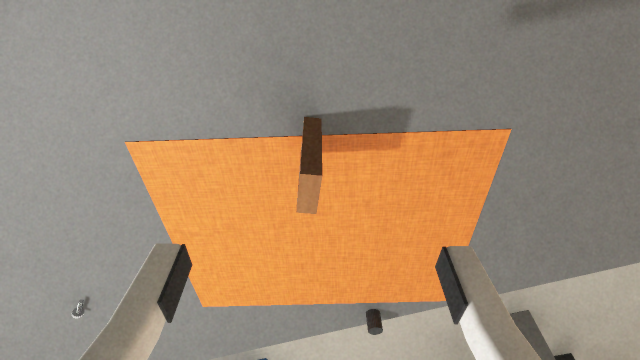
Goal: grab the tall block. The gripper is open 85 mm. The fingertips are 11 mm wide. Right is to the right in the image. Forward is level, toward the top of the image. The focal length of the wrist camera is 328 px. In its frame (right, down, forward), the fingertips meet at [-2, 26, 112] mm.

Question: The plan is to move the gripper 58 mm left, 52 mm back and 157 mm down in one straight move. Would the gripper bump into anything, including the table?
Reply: Yes

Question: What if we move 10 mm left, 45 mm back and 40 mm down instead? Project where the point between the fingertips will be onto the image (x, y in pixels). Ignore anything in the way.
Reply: [296, 250]

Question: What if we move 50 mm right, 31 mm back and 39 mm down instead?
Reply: [416, 232]
